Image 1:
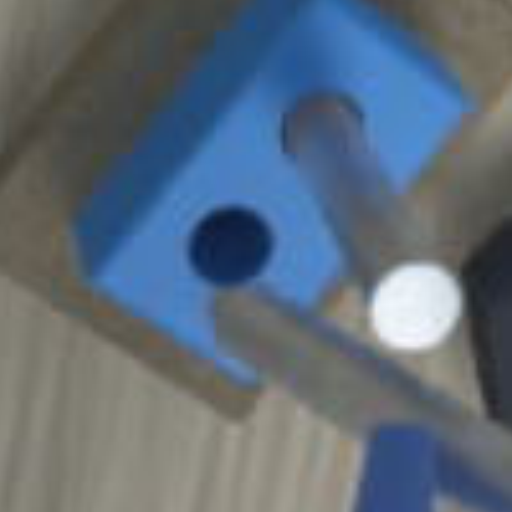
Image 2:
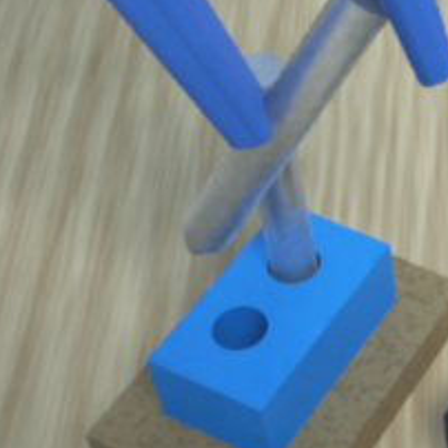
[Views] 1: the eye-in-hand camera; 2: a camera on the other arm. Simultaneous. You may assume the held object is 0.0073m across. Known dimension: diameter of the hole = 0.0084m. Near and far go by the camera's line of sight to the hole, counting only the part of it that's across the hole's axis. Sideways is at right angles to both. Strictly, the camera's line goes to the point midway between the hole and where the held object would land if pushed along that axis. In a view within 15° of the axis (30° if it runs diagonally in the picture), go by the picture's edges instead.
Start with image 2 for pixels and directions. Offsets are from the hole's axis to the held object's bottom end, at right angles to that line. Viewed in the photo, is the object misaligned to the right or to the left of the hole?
Left

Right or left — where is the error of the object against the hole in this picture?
Left

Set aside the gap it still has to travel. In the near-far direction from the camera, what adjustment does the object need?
Move it nearer the camera.

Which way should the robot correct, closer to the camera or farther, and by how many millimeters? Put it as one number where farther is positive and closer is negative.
-2.7 mm

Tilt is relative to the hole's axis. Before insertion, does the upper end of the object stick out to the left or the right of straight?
right

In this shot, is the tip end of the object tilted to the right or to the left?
It's tilted to the left.

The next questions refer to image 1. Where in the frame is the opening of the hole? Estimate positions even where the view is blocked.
(230, 246)

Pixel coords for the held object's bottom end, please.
(216, 301)

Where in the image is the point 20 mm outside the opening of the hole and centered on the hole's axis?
(263, 333)

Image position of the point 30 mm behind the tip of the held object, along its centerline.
(446, 445)

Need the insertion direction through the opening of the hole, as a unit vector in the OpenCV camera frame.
[-0.26, -0.21, 0.94]

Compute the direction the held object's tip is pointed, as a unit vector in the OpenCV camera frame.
[-0.71, -0.25, 0.66]

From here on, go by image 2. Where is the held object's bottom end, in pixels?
(194, 248)

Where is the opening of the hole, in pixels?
(240, 328)

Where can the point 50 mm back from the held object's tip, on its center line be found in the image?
(351, 19)

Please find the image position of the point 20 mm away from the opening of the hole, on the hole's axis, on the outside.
(219, 242)

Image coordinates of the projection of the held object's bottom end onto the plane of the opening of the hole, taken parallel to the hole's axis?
(213, 320)

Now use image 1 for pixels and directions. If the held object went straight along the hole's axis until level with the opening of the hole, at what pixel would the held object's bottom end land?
(191, 228)

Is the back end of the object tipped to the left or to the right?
right
